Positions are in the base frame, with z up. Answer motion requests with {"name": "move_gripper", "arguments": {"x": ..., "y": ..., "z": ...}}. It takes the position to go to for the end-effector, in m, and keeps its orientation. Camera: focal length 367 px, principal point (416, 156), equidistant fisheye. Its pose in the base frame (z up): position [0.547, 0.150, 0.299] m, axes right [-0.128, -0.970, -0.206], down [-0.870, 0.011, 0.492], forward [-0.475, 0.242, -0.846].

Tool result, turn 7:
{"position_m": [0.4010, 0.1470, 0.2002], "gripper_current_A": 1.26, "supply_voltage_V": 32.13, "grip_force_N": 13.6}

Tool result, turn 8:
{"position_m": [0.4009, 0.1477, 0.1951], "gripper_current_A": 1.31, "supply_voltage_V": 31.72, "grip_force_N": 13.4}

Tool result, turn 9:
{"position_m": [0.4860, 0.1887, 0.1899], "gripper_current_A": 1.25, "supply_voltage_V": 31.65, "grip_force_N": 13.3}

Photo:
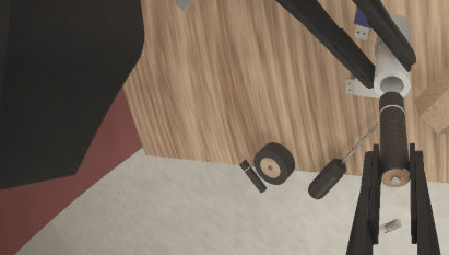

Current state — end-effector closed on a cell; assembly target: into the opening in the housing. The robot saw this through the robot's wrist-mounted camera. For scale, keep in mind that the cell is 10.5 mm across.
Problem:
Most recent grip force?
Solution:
13.3 N
